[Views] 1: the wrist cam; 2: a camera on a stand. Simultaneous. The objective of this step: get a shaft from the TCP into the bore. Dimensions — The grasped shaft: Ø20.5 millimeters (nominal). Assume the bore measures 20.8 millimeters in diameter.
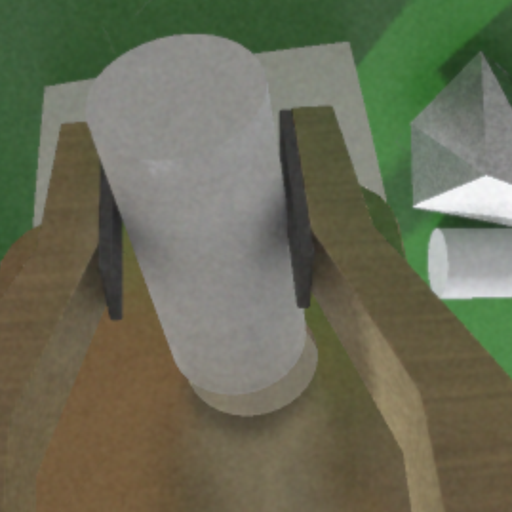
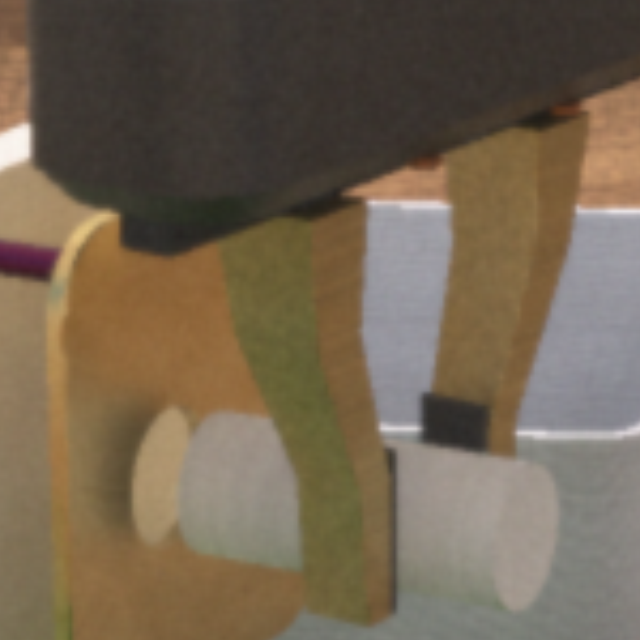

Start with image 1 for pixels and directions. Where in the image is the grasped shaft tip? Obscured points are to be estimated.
(238, 335)
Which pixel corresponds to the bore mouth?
(251, 356)
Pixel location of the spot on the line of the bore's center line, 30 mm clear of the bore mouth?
(225, 235)
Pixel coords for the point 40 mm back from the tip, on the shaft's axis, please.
(189, 150)
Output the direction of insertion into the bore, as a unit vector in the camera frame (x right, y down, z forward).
[0.15, 0.56, 0.82]
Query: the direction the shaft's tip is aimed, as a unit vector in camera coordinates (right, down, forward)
[0.17, 0.55, 0.81]
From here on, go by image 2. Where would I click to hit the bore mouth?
(170, 477)
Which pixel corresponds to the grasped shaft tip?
(213, 482)
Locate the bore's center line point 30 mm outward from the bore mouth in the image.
(353, 511)
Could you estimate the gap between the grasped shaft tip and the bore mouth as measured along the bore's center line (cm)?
0.64 cm
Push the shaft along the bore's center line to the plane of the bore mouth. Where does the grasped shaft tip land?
(174, 475)
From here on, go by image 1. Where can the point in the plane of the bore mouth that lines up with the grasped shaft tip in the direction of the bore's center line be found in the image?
(243, 357)
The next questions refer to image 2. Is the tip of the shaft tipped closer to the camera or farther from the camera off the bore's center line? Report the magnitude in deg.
closer, 1 degree
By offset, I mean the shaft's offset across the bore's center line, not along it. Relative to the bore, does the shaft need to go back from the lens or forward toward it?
Forward toward the lens, 1.2 mm.
